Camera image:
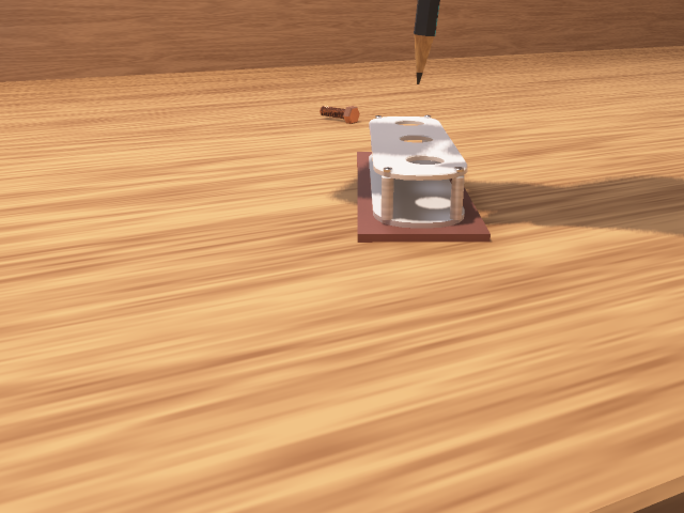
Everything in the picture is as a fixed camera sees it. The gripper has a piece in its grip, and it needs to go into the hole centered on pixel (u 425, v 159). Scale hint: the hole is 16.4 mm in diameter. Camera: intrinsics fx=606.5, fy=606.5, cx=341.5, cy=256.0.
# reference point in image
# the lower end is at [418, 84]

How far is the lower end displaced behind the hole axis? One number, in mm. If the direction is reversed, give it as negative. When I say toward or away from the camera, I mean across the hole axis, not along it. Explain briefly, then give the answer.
Lower end at [418, 84], hole at [425, 159]
Gap along the axis ≈ 33.5 mm
Pushed straight in, it lands at [414, 168]
Its miss has a component of 9.1 px toward the viewer
Scale that way ≈ 0.6 px/mm
Offset = 9.1 / 0.6 = 15.2 mm
Answer: -15.2

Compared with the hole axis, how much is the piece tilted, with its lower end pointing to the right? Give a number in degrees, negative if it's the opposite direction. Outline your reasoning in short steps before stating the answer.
Lower end at [418, 84]
20 mm back along its center line: [425, 29]
If it were straight, that would be at [420, 29]
The difference has a component of 4.9 px to the right
At about 2.69 px/mm, that's 4.9 / 2.69 = 1.8 mm
Its tail end leans asin(1.8 / 20) = 5° that way, so its lower end points to the left
Answer: -5

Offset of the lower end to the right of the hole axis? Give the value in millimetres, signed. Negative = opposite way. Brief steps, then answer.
Lower end at [418, 84], hole at [425, 159]
Gap along the axis ≈ 33.5 mm
Pushed straight in, it lands at [414, 168]
Its miss has a component of 10.1 px to the left
Scale that way ≈ 2.39 px/mm
Offset = 10.1 / 2.39 = 4.2 mm
Answer: -4.2

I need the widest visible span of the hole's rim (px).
38

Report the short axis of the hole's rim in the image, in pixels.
9

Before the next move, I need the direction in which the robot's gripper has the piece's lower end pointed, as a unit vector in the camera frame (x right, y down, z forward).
[-0.08, 0.90, 0.44]

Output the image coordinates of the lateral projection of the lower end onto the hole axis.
[428, 79]
